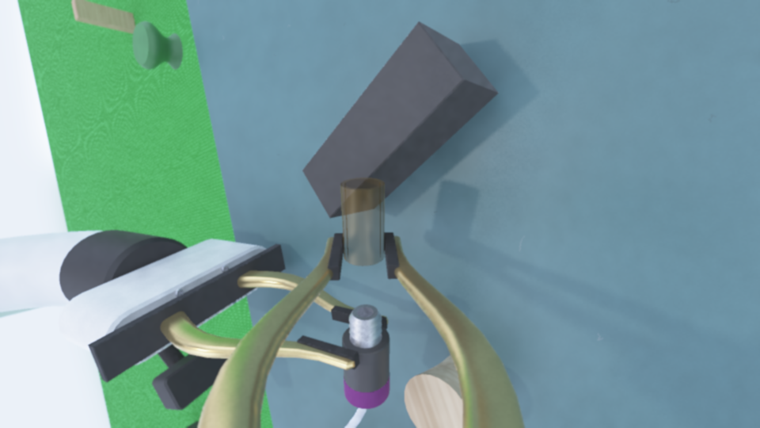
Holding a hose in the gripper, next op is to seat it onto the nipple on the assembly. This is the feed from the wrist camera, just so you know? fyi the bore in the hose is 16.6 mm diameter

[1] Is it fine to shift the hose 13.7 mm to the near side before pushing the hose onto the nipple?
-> Yes. It's already straight, so go ahead.
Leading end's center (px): (364, 256)
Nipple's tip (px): (365, 312)
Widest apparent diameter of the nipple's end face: 26 px
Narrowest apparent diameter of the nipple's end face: 16 px
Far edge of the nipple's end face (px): (365, 304)
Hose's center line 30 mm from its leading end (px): (363, 199)
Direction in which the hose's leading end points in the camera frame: [0.00, 0.93, 0.36]
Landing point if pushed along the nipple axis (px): (365, 295)
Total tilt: 0°
